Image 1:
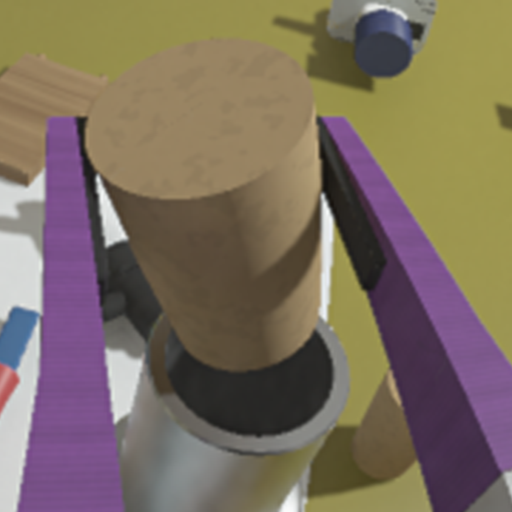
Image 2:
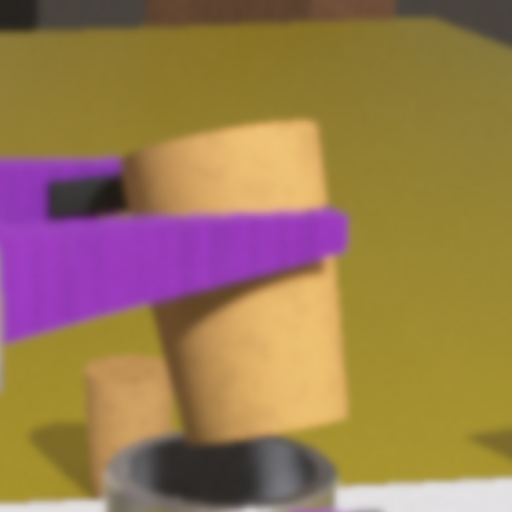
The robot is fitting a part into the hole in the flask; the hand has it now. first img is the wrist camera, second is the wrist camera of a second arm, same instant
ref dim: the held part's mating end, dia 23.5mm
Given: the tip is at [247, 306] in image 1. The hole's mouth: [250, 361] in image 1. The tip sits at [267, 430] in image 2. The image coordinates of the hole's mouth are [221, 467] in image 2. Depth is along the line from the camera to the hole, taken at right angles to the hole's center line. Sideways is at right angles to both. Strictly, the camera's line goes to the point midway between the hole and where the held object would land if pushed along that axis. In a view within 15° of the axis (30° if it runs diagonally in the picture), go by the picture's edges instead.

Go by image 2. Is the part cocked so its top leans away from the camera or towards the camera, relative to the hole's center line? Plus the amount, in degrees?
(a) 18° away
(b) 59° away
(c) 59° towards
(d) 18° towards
a
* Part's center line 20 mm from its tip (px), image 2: [240, 272]
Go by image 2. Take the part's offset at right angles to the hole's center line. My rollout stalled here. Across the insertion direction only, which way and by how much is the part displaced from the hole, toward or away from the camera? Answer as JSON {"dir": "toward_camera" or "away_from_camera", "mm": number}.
{"dir": "away_from_camera", "mm": 3.5}
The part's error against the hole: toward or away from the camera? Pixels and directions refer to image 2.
Away
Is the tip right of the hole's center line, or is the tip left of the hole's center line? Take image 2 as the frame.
Right
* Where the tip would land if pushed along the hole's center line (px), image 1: [241, 323]
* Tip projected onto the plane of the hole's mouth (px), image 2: [266, 458]
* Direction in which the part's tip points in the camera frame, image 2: [0.17, 0.98, 0.03]
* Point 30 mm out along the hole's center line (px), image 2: [224, 233]
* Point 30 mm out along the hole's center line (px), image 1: [310, 202]
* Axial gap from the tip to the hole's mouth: 3.8 mm
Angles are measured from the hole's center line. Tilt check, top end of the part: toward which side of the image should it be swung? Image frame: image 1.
Right
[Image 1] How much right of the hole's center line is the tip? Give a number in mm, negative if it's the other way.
-3.2
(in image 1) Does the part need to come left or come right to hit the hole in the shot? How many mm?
Right, 3.2 mm
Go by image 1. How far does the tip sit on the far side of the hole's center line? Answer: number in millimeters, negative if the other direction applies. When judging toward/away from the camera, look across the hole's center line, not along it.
5.8
